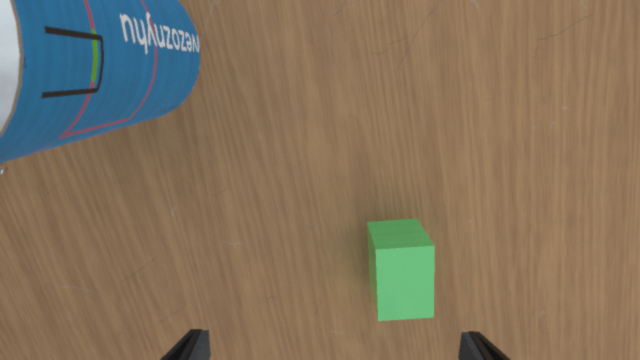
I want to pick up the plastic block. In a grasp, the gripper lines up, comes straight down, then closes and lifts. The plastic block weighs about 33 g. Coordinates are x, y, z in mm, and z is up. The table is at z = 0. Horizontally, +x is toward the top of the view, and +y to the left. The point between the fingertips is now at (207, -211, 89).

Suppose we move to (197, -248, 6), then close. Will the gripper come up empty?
No
